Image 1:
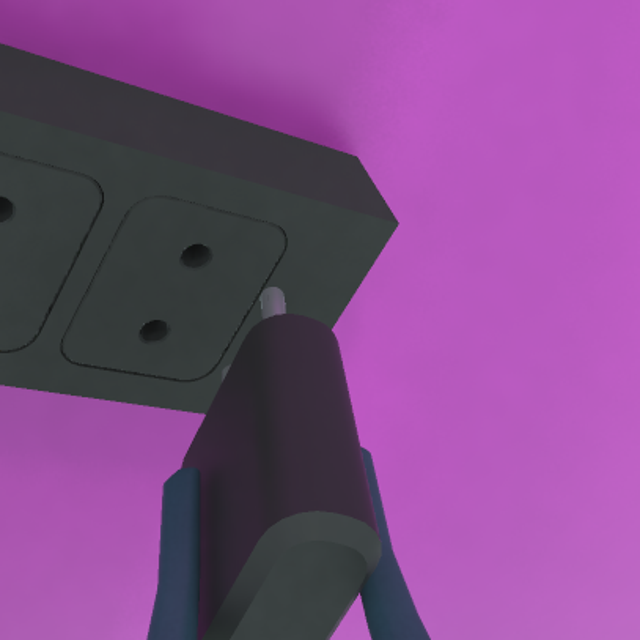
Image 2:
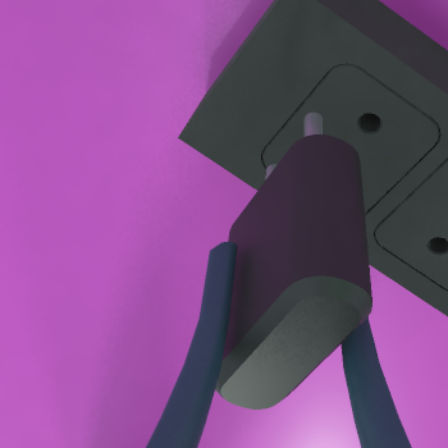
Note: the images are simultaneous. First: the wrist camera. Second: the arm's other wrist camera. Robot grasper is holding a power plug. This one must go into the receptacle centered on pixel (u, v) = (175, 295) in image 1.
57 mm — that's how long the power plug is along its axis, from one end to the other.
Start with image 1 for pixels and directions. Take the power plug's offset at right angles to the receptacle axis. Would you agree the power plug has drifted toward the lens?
No

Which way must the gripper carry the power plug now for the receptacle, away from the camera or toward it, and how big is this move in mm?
Toward the camera, 6 mm.

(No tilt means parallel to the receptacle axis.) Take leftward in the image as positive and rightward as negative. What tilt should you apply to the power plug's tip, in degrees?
10°

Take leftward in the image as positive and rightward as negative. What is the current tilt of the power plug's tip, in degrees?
-10°

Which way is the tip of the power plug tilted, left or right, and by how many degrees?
Right, 10 degrees

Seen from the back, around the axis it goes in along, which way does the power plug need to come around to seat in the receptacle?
Clockwise

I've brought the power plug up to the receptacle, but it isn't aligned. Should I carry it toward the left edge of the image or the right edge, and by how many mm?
The left edge, 12 mm

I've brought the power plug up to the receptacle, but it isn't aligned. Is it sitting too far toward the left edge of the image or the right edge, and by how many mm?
The right edge, 12 mm

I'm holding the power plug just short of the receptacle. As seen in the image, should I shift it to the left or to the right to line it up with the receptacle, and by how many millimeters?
To the left, 12 mm

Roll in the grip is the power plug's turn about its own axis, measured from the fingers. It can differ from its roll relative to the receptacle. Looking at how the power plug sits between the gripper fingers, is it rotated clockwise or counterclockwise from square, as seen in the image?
Clockwise

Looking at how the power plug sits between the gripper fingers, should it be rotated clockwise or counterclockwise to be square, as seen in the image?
Counterclockwise

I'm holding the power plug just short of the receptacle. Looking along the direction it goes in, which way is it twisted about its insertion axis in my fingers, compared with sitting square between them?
Clockwise

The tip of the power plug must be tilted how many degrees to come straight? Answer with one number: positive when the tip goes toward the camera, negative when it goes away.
+7°
